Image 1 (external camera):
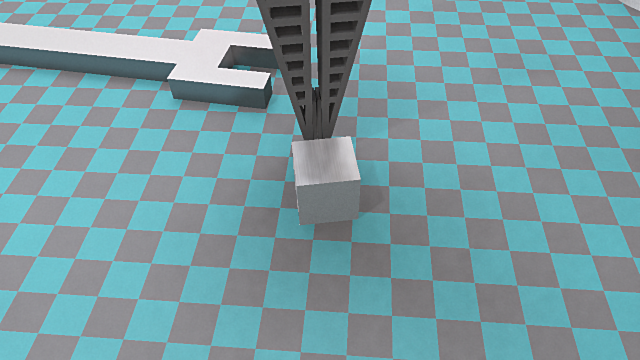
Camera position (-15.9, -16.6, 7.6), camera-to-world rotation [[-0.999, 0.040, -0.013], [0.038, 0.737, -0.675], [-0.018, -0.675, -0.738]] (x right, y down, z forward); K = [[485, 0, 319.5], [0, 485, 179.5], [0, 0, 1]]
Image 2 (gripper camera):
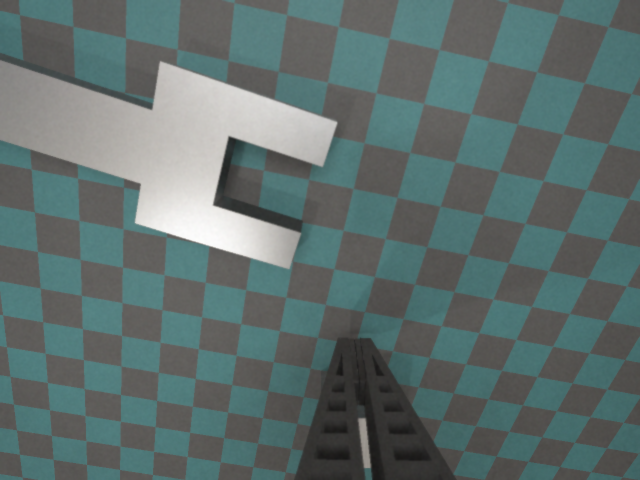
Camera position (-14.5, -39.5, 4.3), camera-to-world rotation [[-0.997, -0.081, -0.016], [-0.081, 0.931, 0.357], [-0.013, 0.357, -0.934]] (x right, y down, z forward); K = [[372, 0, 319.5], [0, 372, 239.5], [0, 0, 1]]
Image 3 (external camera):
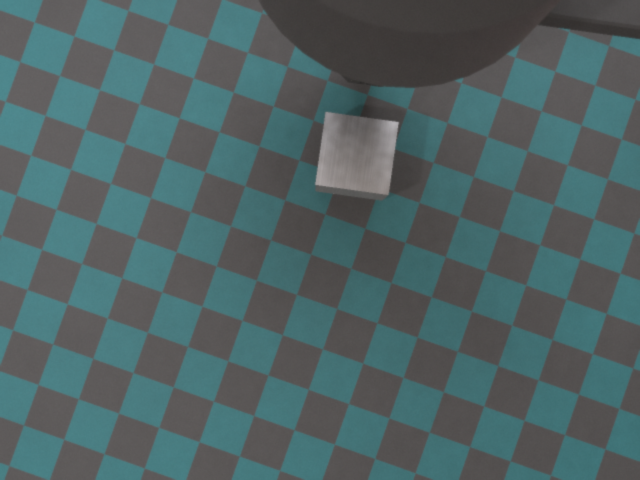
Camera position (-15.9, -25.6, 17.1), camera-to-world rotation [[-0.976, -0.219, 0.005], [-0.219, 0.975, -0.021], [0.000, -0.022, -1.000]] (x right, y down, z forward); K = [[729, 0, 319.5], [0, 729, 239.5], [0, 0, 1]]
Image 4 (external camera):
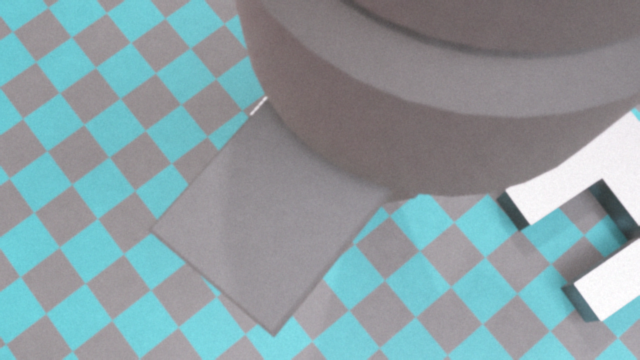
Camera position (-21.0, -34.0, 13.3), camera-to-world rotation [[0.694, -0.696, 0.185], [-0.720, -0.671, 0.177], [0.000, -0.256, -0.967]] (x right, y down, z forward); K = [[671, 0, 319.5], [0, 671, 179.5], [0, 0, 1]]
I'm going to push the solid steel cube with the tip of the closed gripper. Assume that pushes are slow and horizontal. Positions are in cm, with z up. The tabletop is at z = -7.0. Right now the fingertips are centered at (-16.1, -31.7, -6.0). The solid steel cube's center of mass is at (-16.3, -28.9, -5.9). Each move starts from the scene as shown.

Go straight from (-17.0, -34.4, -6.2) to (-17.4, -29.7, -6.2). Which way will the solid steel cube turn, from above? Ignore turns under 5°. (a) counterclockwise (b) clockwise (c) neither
b

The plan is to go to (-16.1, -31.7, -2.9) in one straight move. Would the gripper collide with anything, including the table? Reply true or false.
false

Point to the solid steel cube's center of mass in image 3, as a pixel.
(355, 158)

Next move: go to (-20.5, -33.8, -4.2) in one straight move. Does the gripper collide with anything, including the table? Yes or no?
No

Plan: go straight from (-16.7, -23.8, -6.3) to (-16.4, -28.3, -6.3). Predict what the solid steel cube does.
It slides along with almost no turn.

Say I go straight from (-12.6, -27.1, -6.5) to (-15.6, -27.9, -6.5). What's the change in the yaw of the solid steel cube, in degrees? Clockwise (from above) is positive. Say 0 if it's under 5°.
-18

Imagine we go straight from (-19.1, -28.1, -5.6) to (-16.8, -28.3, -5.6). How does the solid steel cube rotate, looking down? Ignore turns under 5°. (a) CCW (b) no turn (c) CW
c

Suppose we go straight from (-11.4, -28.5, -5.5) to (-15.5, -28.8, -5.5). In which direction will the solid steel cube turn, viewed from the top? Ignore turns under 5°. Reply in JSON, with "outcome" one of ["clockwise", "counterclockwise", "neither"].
{"outcome": "neither"}

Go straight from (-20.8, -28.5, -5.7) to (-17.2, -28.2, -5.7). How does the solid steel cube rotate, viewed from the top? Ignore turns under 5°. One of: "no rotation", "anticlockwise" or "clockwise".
clockwise
